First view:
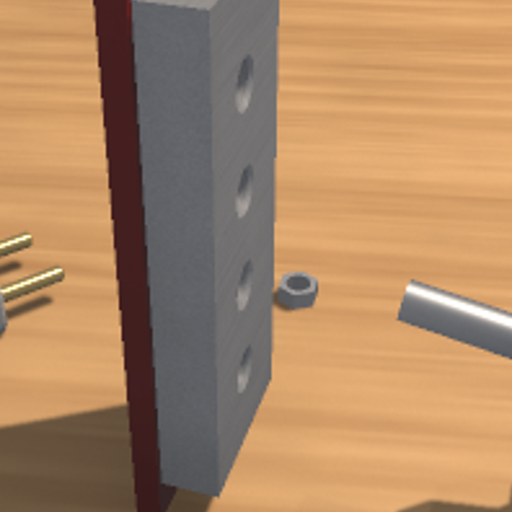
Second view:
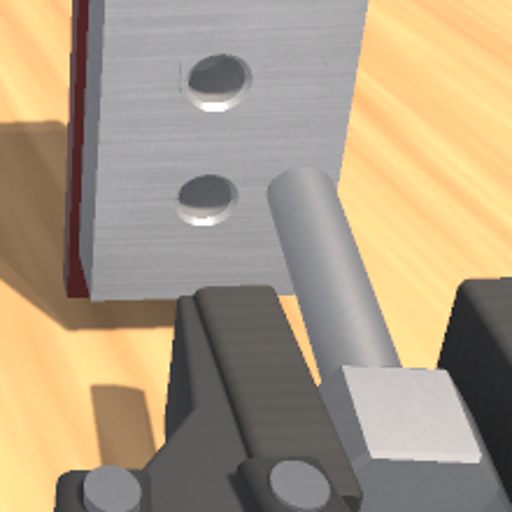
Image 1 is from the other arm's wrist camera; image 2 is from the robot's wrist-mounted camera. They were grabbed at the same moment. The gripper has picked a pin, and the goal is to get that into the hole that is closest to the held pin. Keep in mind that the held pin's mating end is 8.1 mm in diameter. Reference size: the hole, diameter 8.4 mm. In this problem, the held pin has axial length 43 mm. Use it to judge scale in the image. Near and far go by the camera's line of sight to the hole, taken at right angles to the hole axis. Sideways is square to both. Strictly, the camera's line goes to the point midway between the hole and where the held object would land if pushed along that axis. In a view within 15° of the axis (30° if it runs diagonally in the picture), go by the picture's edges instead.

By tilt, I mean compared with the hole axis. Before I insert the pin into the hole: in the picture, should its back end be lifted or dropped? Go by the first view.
Lifted

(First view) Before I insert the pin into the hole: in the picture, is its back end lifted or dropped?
Dropped

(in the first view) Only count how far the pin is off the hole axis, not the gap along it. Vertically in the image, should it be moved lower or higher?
Lower

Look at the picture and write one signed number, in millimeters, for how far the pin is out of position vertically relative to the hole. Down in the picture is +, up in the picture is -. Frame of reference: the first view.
-3.1 mm
